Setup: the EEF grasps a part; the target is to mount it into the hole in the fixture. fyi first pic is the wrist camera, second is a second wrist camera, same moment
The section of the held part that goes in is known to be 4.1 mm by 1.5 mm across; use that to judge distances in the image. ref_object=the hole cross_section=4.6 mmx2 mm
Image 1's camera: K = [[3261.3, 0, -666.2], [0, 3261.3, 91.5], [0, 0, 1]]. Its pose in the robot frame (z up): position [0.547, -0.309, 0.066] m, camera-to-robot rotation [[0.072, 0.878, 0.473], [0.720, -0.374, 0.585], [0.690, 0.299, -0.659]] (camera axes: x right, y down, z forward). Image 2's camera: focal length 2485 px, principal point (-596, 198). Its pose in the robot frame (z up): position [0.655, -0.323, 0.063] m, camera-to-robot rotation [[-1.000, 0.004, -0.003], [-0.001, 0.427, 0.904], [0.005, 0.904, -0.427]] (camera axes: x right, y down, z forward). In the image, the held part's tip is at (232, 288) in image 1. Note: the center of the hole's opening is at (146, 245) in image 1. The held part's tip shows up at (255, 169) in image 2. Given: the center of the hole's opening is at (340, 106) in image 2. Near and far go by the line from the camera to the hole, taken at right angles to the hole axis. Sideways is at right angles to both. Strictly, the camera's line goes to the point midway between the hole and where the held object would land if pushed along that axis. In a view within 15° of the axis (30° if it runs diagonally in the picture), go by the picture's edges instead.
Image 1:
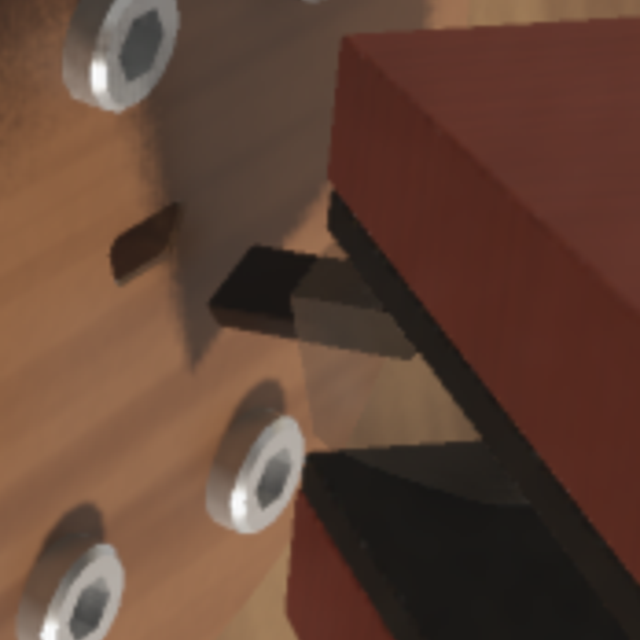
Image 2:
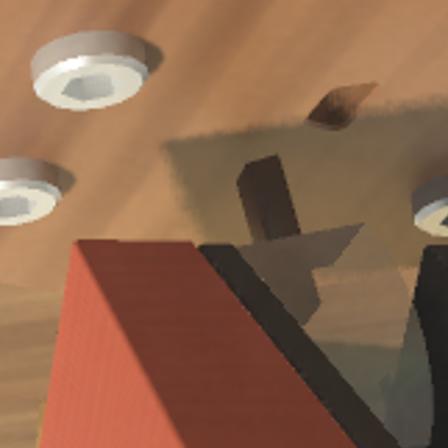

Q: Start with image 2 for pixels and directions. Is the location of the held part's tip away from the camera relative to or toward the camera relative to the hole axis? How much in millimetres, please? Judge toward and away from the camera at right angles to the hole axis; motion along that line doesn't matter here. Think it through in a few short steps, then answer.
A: Image 2: tip at (255, 169), hole at (340, 106)
Image 1: tip at (232, 288), hole at (146, 245)
Let g be the gap along the axis, d the offset away from image 2's camera, and s the offset to the right in image 2
s ≈ -4.2 mm
In image 2 it looks 2.3 mm out along the axis: 0.9 g + 0.43 d + 0.01 s = 2.3
In image 1 it looks 0.4 mm across the axis (down is positive): -0.84 d - 0.54 s = 0.4
Solving: g = 1.5 mm, d = 2.2 mm
Answer: away, 2.2 mm

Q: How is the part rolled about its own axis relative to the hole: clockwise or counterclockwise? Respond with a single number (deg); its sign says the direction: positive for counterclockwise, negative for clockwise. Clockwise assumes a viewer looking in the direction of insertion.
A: 13

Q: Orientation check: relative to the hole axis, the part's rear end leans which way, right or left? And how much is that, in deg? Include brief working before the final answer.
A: Tip at (255, 169)
10 mm back along its center line: (311, 368)
If it were straight, that would be at (288, 363)
The difference has a component of 21.5 px right
At about 22.7 px/mm, that's 21.5 / 22.7 = 0.9 mm
Its rear end leans asin(0.9 / 10) = 5° that way, so its tip points left
Answer: right, 5°

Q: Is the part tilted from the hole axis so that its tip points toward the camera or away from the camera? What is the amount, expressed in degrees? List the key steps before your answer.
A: If it were straight, the part would be seen about 66° from end-on
It's seen about 75° from end-on
Its rear end leans 75 - 66 = 9° away from the camera, so its tip points toward the camera
Answer: toward, 9°
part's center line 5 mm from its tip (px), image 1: (358, 311)
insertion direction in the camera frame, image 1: [-0.69, -0.30, 0.66]
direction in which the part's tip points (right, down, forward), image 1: [-0.75, -0.12, 0.65]
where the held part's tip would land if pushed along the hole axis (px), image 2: (251, 141)
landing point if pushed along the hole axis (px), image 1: (197, 275)
